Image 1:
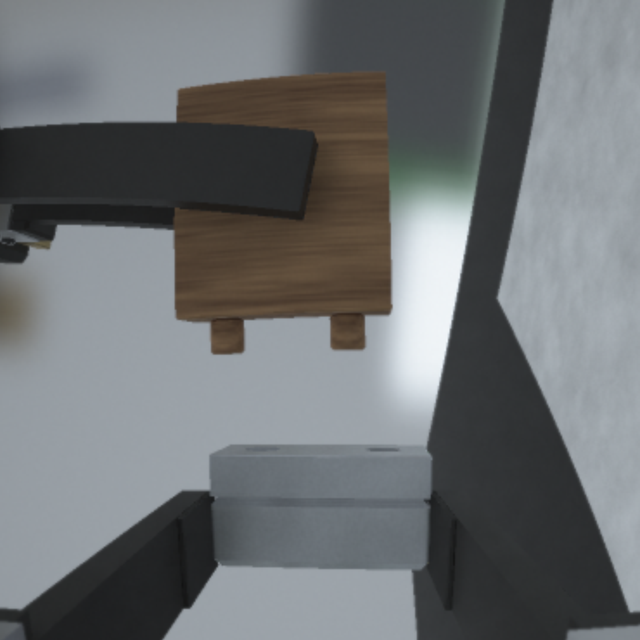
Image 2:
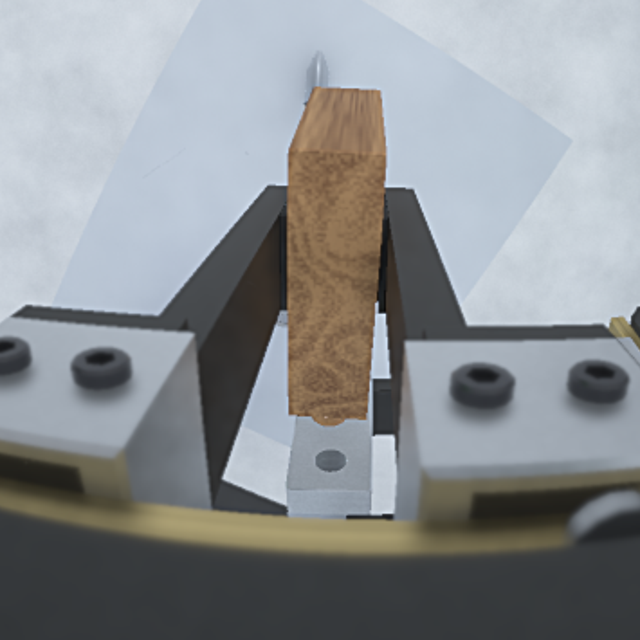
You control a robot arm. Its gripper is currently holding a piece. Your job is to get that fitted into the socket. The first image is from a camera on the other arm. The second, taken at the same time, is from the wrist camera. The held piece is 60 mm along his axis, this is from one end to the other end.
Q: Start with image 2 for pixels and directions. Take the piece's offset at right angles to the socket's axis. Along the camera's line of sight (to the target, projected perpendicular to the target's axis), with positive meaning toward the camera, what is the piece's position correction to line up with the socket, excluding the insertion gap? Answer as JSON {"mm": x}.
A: {"mm": -7}
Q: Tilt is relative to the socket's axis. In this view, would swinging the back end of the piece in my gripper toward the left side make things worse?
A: No
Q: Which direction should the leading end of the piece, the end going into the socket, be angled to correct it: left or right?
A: right
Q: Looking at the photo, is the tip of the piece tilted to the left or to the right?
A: To the left.
